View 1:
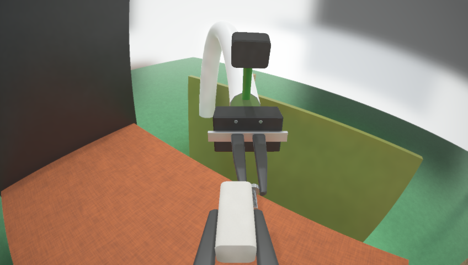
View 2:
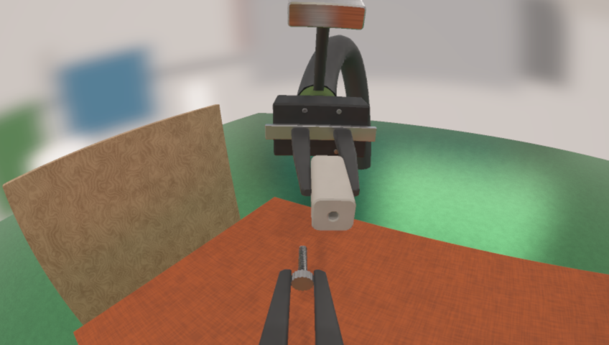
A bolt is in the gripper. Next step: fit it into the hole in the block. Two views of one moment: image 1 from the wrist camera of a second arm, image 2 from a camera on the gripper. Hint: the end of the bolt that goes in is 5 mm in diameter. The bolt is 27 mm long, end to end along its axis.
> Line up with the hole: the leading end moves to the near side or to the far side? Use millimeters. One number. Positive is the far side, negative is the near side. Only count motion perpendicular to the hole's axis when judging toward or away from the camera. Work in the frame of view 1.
-23.8
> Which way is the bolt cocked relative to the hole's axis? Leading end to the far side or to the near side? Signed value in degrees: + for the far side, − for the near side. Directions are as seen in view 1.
0.0
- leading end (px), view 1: [255, 209]
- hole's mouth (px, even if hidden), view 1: [236, 191]
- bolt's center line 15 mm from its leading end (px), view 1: [254, 197]
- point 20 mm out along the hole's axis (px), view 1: [236, 175]
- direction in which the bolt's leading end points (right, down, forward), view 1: [0.00, 0.45, -0.89]
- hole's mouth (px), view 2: [333, 216]
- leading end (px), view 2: [303, 248]
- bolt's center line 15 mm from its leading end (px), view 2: [302, 266]
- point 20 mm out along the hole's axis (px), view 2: [336, 240]
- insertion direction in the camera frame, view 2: [0.00, -0.46, 0.89]
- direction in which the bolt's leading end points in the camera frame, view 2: [0.00, -0.46, 0.89]
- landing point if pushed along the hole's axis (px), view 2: [303, 246]
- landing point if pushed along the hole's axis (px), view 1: [255, 210]
